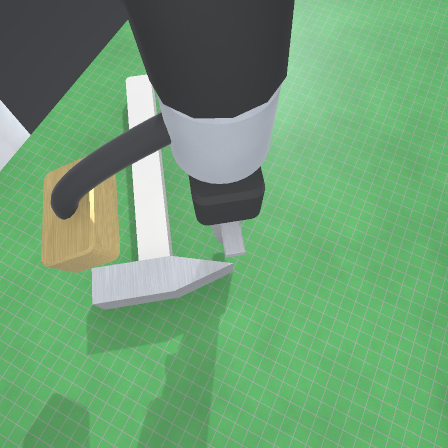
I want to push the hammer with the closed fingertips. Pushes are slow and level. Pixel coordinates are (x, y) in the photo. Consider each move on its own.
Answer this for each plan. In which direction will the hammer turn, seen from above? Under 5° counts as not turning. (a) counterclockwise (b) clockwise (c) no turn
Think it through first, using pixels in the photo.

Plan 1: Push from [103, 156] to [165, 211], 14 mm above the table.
Center of mass: [152, 266]
Looking along the push, its line passes 43 mm left of the center of mass.
Pushing on the left turns it clockwise.
Answer: b

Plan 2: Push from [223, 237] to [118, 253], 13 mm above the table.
Center of mass: [152, 266]
Looking along the push, its line passes 17 mm right of the center of mass.
Pushing on the right turns it counterclockwise.
Answer: a

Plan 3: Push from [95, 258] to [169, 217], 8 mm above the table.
Center of mass: [152, 266]
Looking along the push, its line passes 35 mm left of the center of mass.
Pushing on the left turns it clockwise.
Answer: b

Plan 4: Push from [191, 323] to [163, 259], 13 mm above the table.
Center of mass: [152, 266]
Looking along the push, its line passes 11 mm right of the center of mass.
Pushing on the right turns it counterclockwise.
Answer: a

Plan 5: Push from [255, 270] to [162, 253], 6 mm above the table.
Center of mass: [152, 266]
Looking along the push, its line passes 15 mm right of the center of mass.
Pushing on the right turns it counterclockwise.
Answer: a

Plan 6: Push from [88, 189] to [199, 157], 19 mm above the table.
Center of mass: [152, 266]
Looking along the push, its line passes 89 mm left of the center of mass.
Pushing on the left turns it clockwise.
Answer: b
